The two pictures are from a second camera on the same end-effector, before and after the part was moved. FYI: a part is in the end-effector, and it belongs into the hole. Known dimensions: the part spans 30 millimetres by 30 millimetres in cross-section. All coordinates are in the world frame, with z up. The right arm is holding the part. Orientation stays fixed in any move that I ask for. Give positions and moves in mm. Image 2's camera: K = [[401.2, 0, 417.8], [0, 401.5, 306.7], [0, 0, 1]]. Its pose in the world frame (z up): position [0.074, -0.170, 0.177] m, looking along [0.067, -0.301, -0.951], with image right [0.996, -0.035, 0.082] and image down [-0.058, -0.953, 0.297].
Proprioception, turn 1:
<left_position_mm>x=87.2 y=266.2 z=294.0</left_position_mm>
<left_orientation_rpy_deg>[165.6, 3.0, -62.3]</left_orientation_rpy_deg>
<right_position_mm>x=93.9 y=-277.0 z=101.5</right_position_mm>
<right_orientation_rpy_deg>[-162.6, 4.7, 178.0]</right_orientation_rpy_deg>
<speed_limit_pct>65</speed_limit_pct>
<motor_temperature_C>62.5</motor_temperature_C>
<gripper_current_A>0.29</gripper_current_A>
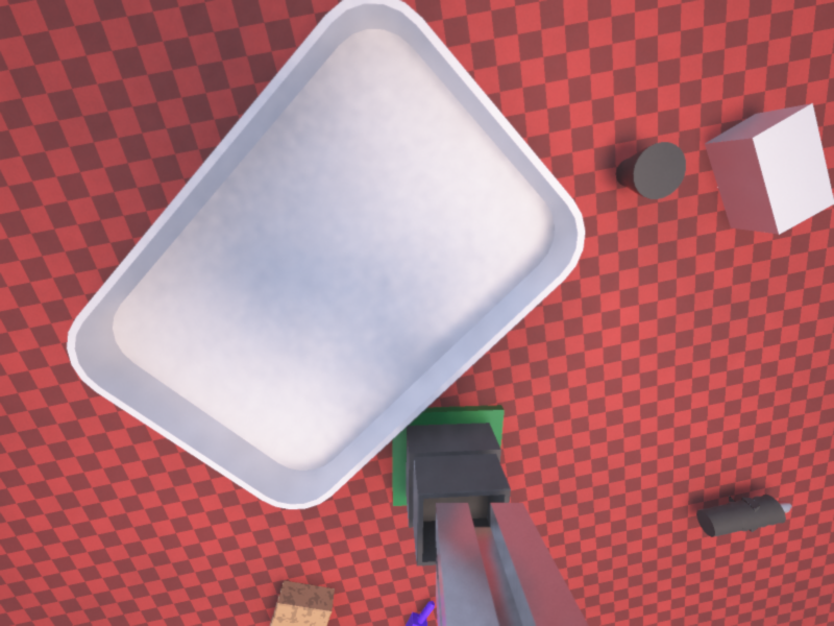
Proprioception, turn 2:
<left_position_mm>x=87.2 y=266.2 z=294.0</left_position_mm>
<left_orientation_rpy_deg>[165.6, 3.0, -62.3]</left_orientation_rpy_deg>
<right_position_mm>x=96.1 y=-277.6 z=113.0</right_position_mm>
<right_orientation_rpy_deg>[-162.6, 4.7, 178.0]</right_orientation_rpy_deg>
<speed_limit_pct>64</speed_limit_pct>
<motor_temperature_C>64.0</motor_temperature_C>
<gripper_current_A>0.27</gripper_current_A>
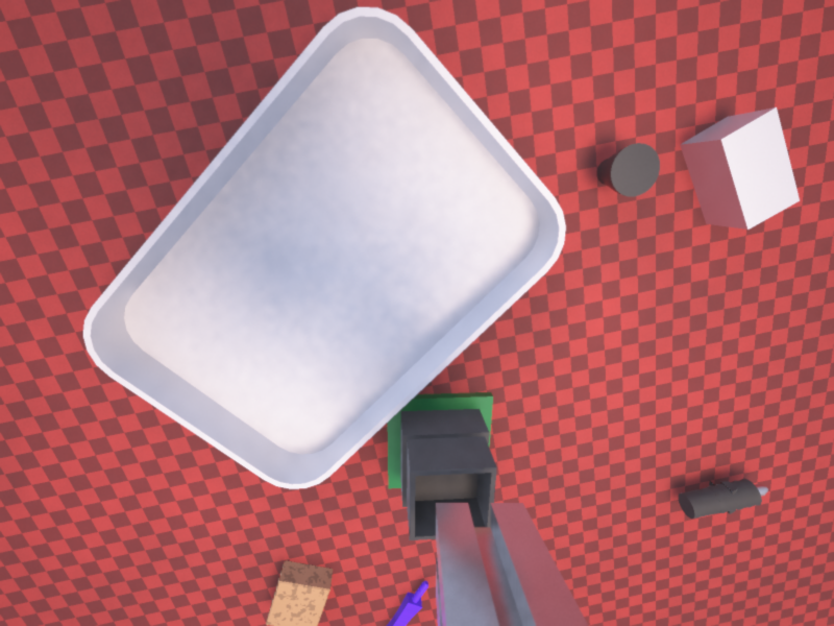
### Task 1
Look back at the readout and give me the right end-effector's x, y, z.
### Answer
x=96.1 y=-277.6 z=113.0
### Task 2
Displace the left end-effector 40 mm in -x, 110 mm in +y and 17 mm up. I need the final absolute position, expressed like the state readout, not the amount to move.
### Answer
x=47.2 y=376.2 z=311.0
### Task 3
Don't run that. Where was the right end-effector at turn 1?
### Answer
x=93.9 y=-277.0 z=101.5
